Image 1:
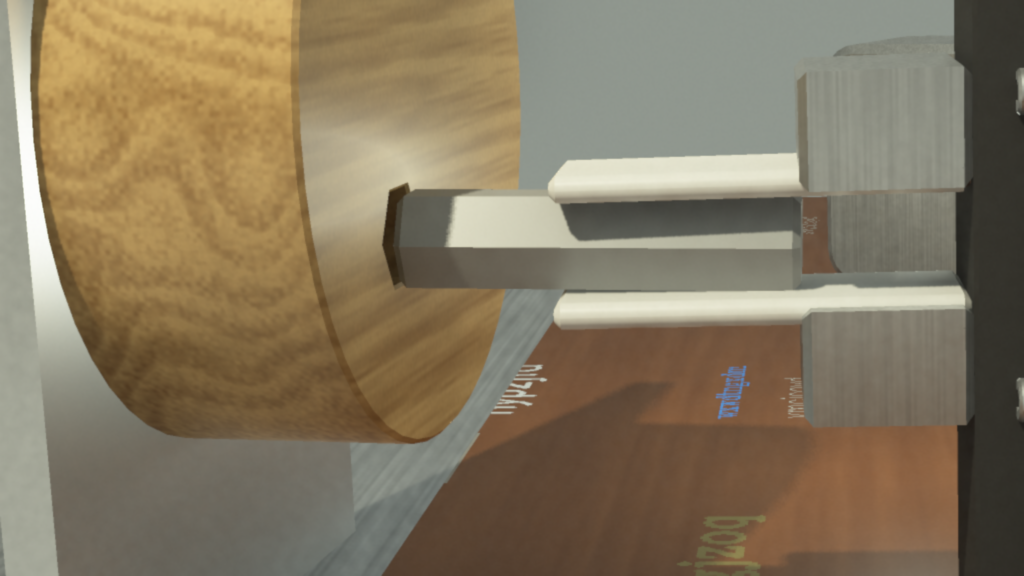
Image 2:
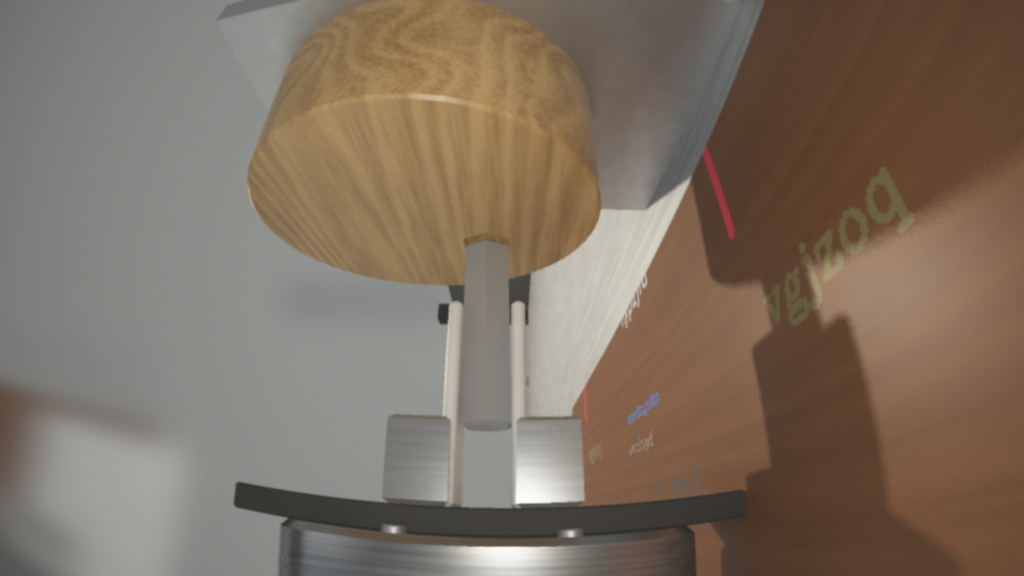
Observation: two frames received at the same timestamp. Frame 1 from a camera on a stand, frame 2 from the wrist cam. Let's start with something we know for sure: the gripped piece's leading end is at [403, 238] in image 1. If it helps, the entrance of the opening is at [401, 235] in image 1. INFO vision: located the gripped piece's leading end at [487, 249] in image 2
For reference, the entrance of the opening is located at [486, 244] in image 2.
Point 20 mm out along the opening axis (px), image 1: [562, 235]
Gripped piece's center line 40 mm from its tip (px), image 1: [739, 239]
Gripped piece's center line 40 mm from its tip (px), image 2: [487, 397]
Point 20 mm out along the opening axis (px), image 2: [485, 317]
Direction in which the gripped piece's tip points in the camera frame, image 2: [-0.03, -0.89, 0.46]
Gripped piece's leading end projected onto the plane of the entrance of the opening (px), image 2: [487, 247]
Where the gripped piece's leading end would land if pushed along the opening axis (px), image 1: [397, 238]
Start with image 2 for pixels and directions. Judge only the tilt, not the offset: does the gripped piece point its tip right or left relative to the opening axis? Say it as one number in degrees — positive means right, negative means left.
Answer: -1
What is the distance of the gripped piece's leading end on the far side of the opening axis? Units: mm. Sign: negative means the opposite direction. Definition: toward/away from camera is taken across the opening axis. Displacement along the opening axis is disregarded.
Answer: 1.5
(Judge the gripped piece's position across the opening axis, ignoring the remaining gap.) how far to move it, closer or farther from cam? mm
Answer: closer, 1.5 mm
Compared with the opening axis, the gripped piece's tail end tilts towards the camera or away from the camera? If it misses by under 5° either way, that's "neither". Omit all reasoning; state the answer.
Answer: Towards
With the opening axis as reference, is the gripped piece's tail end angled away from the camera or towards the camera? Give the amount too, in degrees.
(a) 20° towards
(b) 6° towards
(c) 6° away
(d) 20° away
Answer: b
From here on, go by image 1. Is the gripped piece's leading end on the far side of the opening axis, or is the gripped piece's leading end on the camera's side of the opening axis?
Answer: Camera's side
